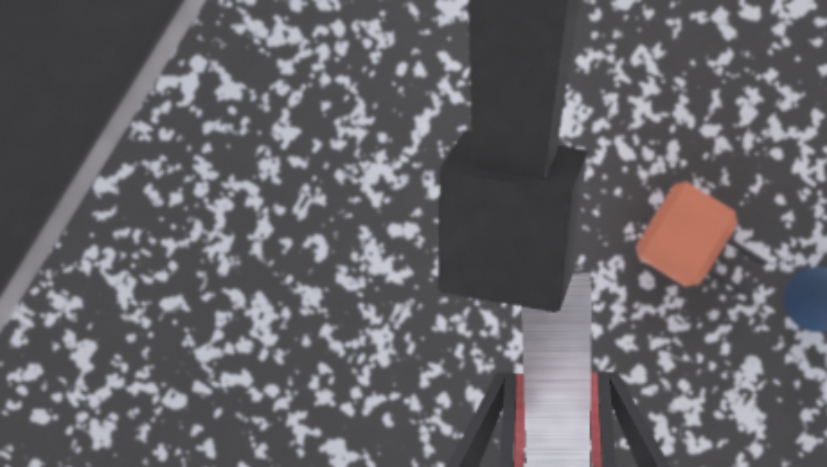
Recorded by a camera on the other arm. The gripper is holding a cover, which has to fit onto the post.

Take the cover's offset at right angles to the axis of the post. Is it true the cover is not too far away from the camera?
Yes

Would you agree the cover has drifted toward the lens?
Yes

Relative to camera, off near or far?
Near

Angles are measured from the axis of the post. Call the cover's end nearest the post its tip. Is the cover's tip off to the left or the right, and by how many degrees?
The left, 5°

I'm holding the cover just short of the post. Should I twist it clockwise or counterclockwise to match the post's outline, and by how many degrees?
Counterclockwise, 11 degrees.

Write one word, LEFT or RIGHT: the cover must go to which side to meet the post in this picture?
RIGHT

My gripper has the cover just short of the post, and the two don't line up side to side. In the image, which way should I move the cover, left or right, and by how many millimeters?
Right, 6 mm

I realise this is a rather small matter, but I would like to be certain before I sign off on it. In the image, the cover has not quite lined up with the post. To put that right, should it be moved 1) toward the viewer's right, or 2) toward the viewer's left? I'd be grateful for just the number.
1
